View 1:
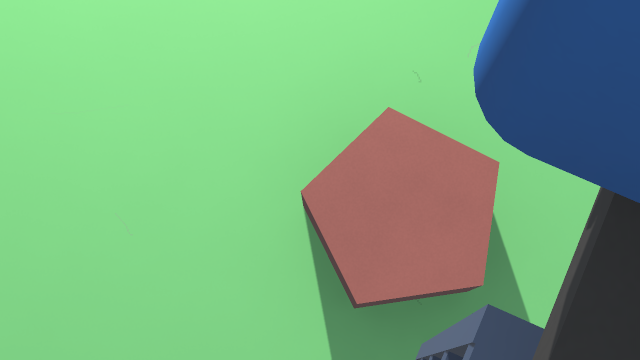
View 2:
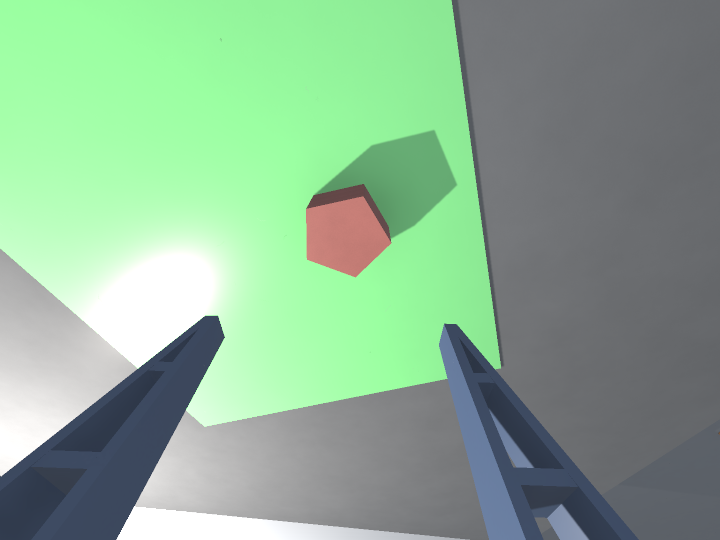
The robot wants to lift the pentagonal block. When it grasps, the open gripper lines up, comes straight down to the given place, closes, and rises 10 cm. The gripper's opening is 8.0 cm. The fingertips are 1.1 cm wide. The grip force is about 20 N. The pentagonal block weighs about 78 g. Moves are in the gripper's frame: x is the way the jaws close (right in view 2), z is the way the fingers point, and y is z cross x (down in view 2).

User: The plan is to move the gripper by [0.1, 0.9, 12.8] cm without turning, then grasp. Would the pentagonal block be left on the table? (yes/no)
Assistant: no

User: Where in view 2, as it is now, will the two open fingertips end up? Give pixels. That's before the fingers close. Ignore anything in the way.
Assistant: [299, 219] and [403, 222]

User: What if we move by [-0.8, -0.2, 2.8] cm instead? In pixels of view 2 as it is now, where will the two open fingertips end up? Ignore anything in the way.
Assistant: [229, 279] and [409, 285]

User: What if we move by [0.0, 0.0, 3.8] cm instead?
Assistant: [256, 271] and [423, 277]

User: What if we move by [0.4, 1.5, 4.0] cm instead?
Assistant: [269, 293] and [425, 299]

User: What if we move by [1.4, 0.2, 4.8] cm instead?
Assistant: [291, 264] and [447, 270]

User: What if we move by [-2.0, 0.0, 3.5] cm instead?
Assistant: [211, 272] and [381, 278]

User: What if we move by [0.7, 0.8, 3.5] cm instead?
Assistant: [271, 289] and [436, 295]

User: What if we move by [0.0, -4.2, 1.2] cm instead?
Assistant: [208, 204] and [456, 213]
